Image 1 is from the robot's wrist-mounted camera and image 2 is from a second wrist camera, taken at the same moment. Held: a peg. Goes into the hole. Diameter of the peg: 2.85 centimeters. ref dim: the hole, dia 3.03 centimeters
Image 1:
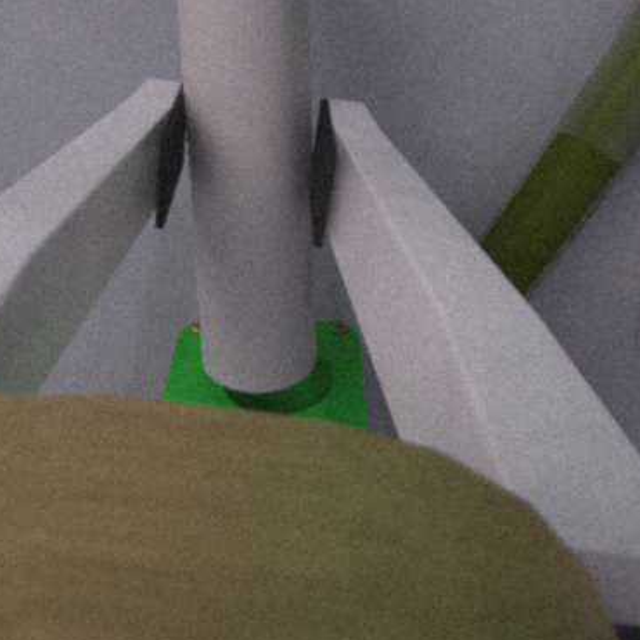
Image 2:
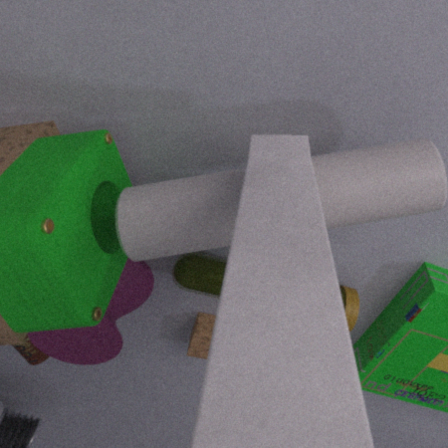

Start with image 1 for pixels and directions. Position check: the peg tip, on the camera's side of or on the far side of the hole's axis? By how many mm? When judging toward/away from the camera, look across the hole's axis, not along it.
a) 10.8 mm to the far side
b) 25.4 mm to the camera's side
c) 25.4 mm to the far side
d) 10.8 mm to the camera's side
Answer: d

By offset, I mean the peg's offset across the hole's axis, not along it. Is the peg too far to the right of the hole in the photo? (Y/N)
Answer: N

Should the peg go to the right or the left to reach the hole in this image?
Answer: The right

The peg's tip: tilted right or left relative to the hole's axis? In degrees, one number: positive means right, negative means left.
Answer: -1

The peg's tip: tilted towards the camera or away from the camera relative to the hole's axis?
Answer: Towards

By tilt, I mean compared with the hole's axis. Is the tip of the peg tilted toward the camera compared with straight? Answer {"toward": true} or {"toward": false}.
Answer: {"toward": true}

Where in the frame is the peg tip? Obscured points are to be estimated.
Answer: (259, 364)

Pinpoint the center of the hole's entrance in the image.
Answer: (277, 376)

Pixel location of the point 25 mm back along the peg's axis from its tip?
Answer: (255, 274)

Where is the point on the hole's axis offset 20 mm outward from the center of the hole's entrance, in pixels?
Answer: (274, 315)

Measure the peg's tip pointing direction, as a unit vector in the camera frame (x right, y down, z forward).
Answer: [0.05, 0.95, 0.31]

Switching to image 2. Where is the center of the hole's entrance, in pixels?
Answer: (109, 216)

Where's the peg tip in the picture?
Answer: (128, 224)

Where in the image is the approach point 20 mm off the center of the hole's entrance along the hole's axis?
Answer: (156, 211)

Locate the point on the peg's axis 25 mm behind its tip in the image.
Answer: (192, 213)

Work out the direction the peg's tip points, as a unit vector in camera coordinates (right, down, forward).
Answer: [-0.99, 0.17, 0.01]

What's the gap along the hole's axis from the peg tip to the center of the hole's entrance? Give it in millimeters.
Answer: 12.9 mm

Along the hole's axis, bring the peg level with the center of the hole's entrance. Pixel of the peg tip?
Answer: (96, 228)

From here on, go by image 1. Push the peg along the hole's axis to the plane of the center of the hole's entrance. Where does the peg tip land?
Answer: (261, 404)

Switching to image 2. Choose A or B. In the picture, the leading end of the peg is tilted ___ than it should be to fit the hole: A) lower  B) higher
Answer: A

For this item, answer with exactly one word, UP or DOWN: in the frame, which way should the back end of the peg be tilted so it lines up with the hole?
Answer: DOWN
